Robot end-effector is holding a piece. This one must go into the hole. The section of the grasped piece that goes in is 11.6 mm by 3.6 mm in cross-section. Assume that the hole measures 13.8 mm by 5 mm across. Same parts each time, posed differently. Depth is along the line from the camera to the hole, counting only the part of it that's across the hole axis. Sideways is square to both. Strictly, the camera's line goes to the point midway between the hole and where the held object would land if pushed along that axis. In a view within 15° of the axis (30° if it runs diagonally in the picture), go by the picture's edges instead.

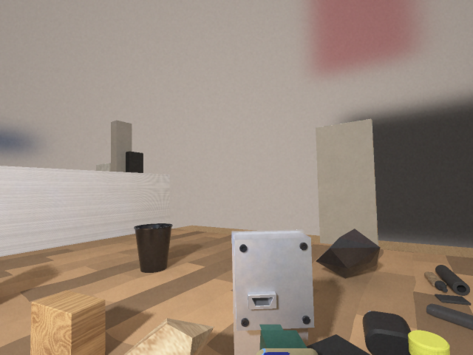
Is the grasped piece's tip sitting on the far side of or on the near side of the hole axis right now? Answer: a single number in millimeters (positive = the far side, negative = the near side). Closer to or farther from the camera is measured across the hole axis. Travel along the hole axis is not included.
1.7
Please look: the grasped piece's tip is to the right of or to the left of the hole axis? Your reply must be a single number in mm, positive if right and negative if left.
-0.6
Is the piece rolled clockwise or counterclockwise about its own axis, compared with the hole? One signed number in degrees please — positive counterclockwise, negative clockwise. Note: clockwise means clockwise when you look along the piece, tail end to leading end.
-4.7
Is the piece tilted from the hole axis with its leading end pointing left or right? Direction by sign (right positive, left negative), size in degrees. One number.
-3.6
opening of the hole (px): (262, 301)

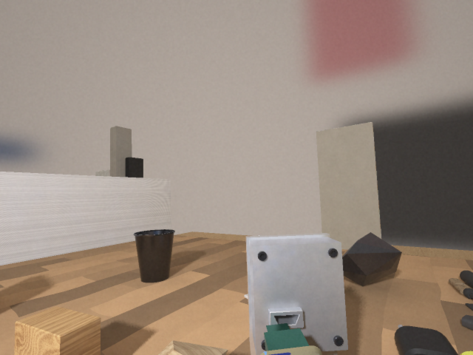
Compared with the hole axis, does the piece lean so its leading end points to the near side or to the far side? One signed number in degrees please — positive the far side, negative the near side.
-1.0
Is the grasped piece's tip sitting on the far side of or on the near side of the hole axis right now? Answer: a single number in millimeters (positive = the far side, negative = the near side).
1.1
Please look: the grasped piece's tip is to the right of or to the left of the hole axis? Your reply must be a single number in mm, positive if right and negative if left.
-6.5
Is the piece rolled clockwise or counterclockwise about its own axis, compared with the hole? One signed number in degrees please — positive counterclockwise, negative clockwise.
3.5
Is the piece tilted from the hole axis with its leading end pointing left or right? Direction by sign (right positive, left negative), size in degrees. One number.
0.6
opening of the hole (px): (286, 320)

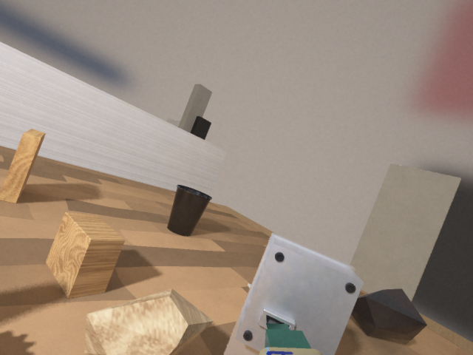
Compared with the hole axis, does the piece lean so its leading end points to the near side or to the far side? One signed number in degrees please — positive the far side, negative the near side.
0.0
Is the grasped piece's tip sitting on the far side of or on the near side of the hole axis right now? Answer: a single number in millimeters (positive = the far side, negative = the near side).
0.5
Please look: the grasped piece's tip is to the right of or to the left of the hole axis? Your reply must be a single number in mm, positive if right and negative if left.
-0.2
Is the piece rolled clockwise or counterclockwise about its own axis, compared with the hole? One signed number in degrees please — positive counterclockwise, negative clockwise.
18.5
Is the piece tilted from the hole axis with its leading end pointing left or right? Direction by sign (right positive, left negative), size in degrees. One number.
-10.0
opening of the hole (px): (276, 324)
